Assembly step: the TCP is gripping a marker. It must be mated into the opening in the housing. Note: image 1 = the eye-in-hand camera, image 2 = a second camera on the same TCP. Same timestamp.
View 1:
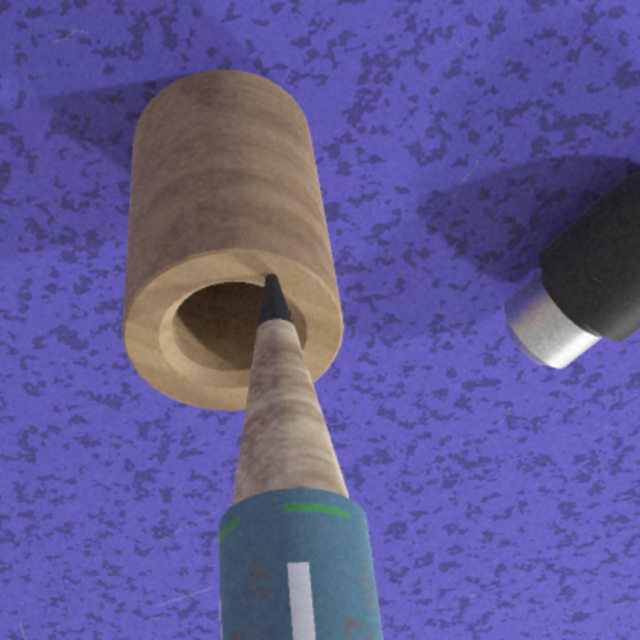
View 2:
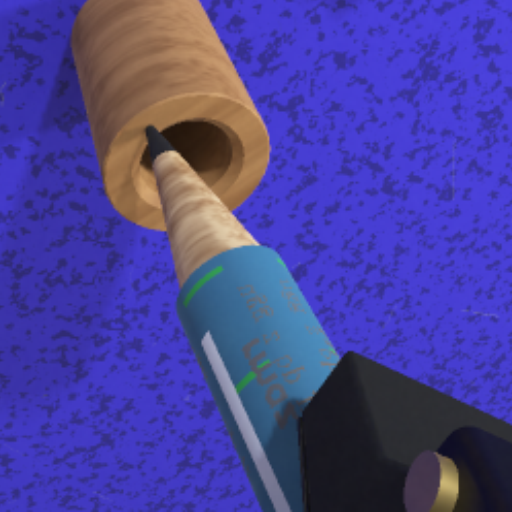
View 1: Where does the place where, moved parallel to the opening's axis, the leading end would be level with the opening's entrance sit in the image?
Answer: (271, 276)

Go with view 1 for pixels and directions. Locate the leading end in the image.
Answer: (271, 277)

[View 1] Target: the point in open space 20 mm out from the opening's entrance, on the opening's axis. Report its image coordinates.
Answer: (239, 447)

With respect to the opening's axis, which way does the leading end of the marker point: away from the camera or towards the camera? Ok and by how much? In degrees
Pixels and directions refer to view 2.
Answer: 6° towards

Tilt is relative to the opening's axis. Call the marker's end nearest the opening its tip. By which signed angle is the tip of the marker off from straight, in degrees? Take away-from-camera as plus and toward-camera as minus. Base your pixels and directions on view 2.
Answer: -6°

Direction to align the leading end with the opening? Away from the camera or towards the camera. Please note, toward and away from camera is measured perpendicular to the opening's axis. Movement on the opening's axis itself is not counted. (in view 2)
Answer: away

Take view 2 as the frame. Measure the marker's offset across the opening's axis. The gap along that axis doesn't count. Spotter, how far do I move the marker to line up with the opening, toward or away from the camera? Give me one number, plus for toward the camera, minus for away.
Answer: -11.1 mm

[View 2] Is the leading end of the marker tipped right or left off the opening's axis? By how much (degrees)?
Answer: 6° left

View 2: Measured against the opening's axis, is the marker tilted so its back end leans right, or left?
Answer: right

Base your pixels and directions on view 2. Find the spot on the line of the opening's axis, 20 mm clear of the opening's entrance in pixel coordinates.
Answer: (218, 242)

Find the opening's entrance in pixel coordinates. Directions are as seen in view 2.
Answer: (189, 165)

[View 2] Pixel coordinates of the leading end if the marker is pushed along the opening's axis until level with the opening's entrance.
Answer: (149, 127)

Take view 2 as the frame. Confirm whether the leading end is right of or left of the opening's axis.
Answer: left

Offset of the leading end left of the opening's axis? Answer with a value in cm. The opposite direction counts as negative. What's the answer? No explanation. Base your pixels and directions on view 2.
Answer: 0.43

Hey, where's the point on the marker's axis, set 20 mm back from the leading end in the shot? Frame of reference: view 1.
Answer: (281, 402)

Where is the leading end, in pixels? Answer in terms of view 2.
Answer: (149, 128)

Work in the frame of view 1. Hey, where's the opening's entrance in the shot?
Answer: (233, 336)

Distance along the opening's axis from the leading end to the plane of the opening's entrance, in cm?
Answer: 0.03 cm

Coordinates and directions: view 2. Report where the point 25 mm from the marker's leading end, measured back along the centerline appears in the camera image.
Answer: (201, 231)

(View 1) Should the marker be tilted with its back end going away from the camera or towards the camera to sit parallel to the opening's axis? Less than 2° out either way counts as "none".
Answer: towards

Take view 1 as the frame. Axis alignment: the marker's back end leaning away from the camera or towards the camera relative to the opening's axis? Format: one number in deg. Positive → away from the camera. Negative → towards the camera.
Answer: 8

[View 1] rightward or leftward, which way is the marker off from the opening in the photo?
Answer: rightward

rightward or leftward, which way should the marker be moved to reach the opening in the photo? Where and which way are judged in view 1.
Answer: leftward

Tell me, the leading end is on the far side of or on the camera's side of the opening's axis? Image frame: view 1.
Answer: camera's side

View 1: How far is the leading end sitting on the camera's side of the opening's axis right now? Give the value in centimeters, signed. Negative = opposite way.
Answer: 1.03
